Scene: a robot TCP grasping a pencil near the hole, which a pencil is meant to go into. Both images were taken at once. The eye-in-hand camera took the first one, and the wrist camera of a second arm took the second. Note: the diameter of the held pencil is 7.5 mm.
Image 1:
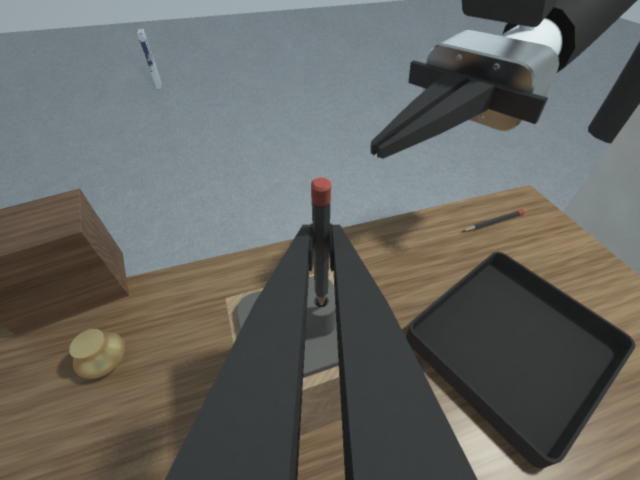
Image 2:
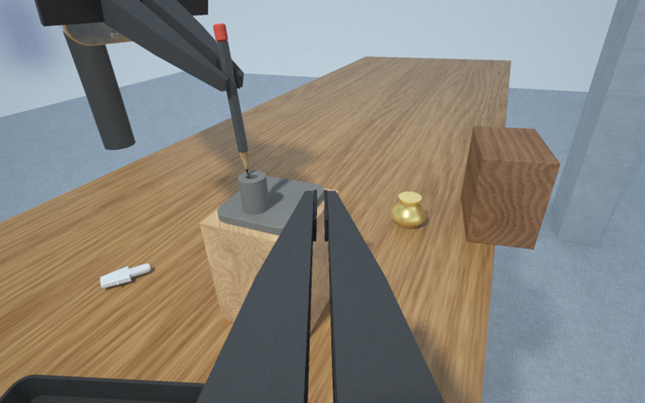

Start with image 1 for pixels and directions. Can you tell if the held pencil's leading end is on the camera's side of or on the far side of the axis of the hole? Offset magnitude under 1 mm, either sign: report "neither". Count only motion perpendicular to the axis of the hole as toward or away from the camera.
Camera's side
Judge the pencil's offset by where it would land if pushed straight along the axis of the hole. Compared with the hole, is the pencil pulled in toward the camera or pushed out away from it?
Pulled in
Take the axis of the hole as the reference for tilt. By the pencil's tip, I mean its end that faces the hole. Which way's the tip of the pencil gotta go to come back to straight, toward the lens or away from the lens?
Toward
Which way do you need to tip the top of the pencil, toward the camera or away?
away
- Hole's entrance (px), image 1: (320, 300)
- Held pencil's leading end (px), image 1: (321, 306)
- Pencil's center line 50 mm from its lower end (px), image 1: (321, 257)
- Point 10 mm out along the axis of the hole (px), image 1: (320, 291)
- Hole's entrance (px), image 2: (251, 176)
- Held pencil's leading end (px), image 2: (247, 174)
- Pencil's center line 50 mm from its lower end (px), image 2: (234, 103)
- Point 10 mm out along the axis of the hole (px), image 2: (250, 163)
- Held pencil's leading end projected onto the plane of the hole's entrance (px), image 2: (247, 174)
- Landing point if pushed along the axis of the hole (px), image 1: (321, 307)
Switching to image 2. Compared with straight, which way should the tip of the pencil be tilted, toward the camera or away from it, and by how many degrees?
Away from the camera, 3°
